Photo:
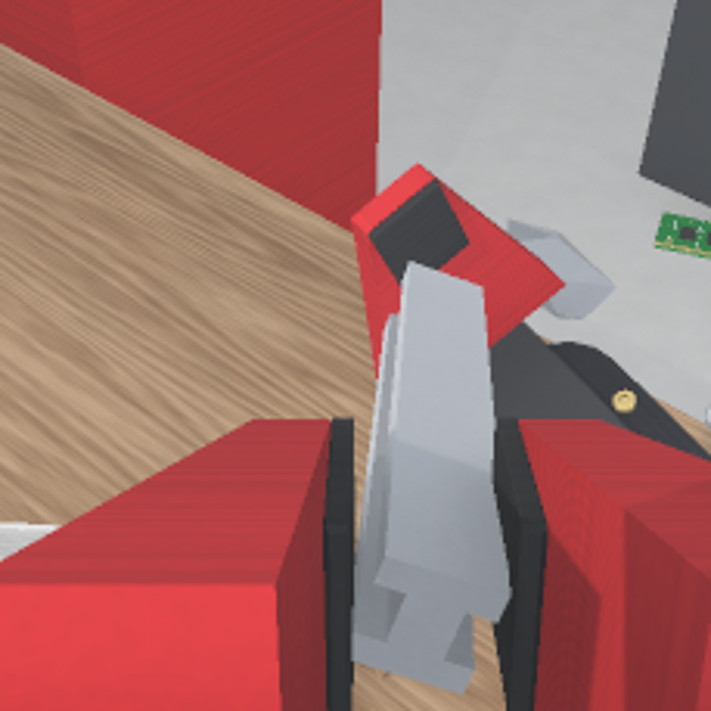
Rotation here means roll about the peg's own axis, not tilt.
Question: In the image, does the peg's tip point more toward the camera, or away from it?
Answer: Away

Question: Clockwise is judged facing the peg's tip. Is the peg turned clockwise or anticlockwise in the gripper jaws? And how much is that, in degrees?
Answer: 19 degrees anticlockwise
